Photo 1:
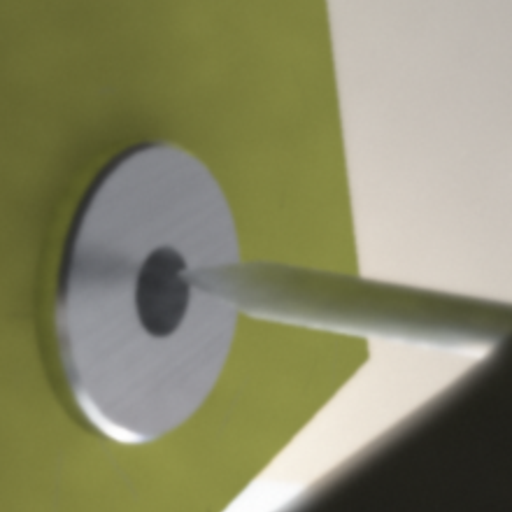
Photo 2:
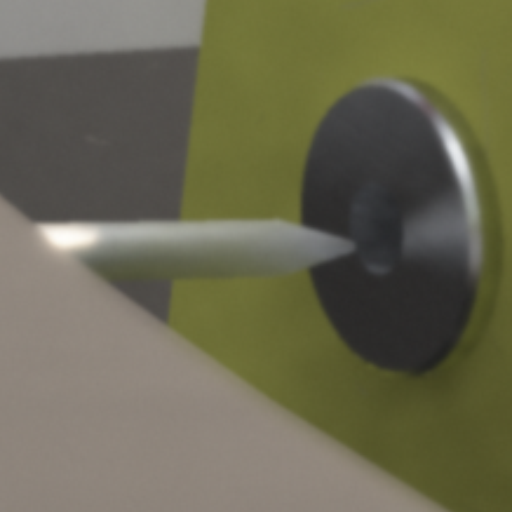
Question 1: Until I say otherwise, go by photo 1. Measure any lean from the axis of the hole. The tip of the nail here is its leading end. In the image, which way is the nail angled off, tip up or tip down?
Tip up
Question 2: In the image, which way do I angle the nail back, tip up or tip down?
Tip down
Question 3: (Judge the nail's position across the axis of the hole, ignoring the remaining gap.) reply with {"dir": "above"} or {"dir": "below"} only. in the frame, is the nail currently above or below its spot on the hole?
{"dir": "above"}
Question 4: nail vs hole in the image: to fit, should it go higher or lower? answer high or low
low
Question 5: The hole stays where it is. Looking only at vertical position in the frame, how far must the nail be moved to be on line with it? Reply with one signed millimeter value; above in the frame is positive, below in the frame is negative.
-1 mm
